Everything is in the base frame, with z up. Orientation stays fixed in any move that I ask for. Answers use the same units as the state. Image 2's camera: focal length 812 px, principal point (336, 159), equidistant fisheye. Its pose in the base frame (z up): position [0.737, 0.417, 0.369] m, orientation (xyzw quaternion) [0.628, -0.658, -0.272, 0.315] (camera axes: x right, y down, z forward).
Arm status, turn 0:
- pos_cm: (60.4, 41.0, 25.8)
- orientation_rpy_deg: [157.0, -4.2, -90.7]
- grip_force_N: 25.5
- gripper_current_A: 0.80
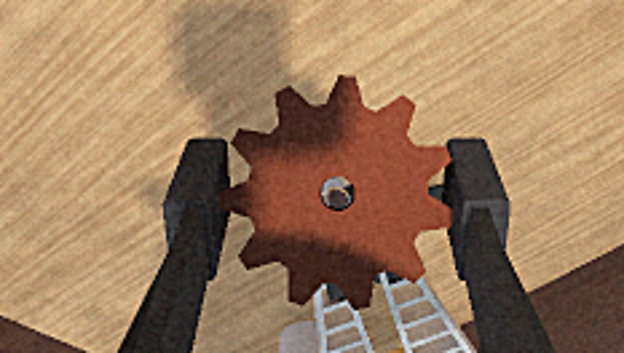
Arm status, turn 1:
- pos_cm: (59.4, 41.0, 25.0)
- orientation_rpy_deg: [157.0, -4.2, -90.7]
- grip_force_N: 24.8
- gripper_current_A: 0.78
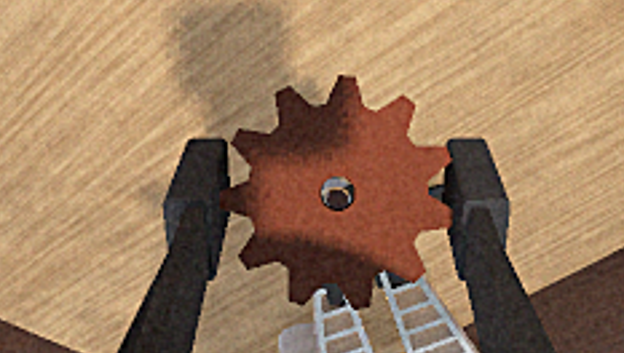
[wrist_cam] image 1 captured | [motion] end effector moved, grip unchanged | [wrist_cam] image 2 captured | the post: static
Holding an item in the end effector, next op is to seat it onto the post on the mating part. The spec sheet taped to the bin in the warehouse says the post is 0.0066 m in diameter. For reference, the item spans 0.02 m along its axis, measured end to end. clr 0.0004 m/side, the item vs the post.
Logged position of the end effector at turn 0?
(60.4, 41.0, 25.8)

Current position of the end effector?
(59.4, 41.0, 25.0)

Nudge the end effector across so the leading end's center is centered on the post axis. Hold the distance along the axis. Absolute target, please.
(59.3, 41.0, 25.2)
